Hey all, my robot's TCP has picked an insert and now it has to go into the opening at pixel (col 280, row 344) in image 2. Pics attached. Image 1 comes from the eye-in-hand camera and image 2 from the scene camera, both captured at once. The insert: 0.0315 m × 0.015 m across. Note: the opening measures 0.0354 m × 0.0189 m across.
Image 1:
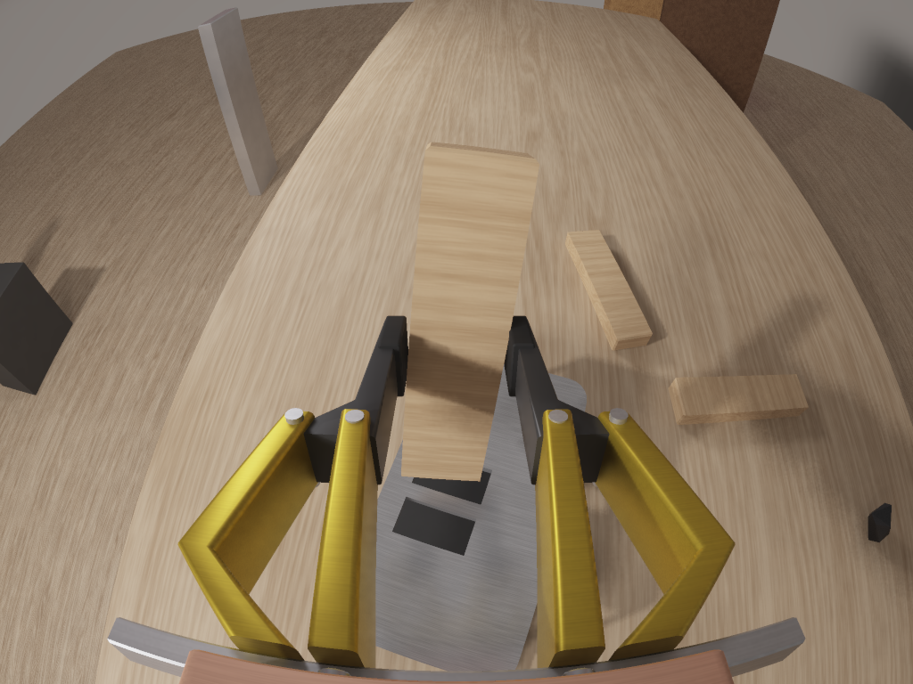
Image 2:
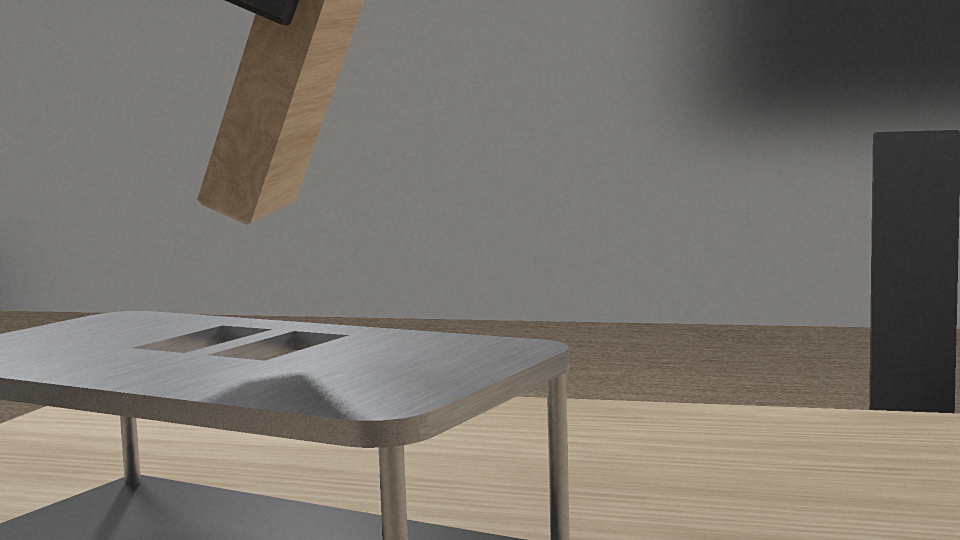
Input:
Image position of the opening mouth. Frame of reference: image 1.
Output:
[452, 476]
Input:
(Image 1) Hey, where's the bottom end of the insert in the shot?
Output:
[440, 467]
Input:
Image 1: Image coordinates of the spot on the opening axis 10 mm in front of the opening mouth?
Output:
[452, 469]
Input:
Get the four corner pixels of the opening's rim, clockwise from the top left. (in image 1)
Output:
[424, 449], [492, 470], [481, 504], [411, 482]
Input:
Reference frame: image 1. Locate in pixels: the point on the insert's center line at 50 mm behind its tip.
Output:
[453, 366]
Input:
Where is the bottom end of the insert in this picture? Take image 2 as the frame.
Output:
[247, 204]
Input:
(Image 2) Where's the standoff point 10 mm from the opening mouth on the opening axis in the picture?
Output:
[278, 307]
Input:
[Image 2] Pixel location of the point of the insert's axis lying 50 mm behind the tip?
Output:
[306, 24]
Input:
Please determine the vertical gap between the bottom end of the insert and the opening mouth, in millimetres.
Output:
36.8 mm
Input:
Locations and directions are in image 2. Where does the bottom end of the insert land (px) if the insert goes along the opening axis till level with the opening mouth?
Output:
[255, 341]
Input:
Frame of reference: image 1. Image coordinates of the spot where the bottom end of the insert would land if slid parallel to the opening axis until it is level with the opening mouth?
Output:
[442, 493]
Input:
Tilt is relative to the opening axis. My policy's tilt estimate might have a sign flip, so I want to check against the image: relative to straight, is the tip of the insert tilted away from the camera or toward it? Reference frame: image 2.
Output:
The tip is tilted away from the camera.
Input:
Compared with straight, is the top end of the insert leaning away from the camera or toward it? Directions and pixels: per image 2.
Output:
Toward
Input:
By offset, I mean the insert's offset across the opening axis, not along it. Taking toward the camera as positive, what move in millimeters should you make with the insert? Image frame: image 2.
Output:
7.5 mm
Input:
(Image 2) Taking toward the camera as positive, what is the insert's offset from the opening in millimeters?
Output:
-7.5 mm
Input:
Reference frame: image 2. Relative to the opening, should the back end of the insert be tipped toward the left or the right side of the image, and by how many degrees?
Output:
Toward the left side, 20 degrees
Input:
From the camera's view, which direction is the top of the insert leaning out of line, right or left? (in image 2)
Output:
Right
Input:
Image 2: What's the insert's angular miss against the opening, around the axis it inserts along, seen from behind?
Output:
18 degrees counterclockwise
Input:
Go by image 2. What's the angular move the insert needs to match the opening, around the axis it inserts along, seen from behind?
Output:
18 degrees clockwise
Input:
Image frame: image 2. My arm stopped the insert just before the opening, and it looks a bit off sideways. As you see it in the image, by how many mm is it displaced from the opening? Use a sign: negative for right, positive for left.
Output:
+6.5 mm
